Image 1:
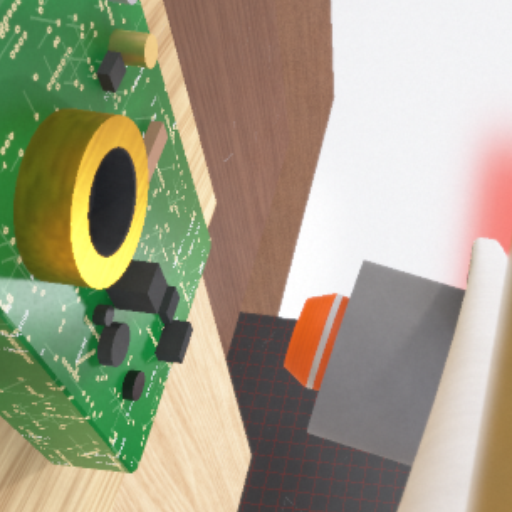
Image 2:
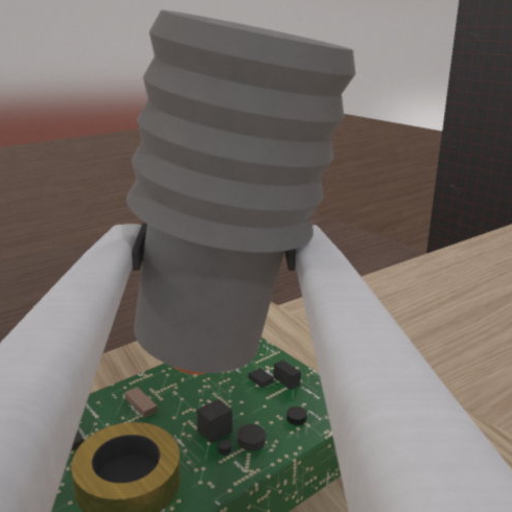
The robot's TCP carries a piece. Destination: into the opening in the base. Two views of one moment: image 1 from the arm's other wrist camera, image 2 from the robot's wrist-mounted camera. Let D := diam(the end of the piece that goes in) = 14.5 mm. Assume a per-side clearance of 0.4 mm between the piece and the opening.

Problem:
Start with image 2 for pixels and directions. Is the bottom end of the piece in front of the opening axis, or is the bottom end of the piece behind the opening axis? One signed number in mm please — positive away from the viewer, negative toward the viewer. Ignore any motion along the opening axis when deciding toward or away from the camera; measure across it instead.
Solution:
-3.3

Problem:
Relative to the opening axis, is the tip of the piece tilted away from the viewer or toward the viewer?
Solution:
Away

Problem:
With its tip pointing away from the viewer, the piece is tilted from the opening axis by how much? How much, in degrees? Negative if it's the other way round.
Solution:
2.0

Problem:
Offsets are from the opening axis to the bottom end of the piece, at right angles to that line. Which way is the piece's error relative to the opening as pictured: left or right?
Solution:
Right

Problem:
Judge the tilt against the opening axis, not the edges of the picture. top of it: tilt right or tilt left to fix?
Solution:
left
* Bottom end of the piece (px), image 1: [296, 331]
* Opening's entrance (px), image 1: [114, 202]
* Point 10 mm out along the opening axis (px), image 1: [184, 211]
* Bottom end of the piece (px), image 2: [191, 359]
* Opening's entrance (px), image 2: [126, 457]
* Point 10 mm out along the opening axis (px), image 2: [123, 422]
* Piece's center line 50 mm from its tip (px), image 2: [236, 134]
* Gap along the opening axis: 27.5 mm
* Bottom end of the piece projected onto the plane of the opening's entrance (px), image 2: [194, 460]
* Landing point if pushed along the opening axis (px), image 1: [111, 308]
